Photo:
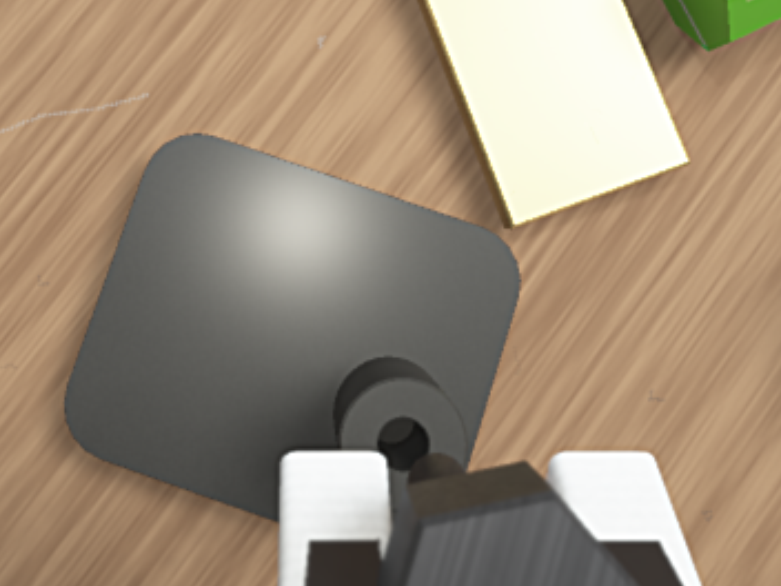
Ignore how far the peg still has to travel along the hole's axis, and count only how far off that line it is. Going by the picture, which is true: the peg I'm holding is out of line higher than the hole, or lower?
higher
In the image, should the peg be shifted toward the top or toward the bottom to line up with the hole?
Toward the bottom
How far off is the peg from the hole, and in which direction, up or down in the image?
3.3 mm up
